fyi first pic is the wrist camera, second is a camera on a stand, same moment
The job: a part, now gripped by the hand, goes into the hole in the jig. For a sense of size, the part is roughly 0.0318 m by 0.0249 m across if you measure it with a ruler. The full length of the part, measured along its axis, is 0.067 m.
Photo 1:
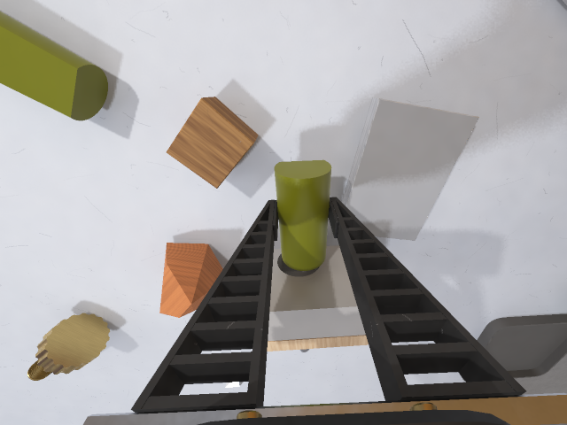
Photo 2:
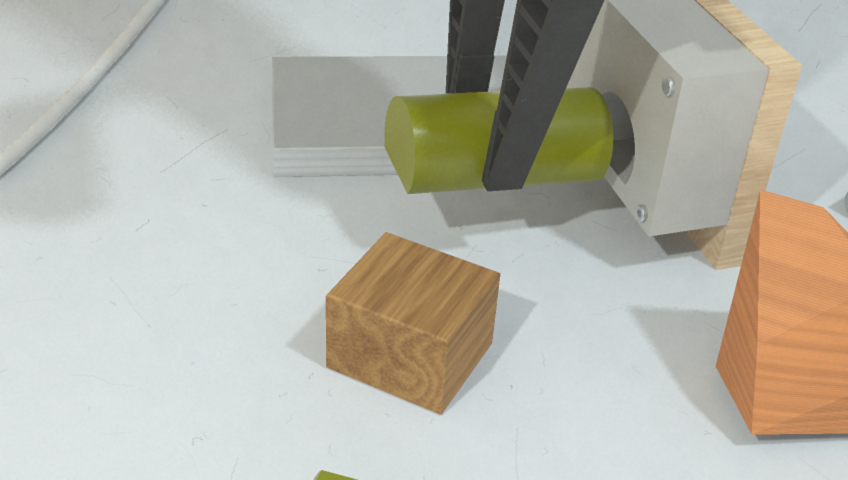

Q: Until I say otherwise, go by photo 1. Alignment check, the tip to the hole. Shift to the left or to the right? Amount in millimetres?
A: Left, 3.5 mm
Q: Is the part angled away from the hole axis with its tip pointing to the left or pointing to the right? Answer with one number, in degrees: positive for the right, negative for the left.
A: 0
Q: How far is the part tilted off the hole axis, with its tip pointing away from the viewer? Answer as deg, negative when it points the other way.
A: 4
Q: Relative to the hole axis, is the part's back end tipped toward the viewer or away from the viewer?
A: Toward
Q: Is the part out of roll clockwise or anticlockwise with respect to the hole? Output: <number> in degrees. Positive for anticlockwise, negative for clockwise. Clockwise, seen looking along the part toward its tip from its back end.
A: -1
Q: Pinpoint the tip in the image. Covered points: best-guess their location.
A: (303, 254)
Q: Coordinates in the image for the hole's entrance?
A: (298, 260)
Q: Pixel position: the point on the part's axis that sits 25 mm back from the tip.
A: (303, 226)
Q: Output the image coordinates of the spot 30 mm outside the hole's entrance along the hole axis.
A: (298, 226)
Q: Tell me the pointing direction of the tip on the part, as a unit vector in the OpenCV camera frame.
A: [0.04, 0.84, 0.55]
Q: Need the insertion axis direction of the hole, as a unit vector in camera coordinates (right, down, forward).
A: [0.03, 0.87, 0.48]
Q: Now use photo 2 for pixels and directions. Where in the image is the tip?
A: (590, 135)
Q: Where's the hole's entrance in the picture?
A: (612, 140)
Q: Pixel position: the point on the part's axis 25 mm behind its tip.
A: (521, 139)
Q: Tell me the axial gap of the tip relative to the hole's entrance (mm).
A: 6.7 mm
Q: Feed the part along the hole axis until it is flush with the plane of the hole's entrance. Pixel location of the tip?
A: (608, 133)
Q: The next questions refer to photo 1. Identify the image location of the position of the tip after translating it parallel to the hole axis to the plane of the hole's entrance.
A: (303, 261)
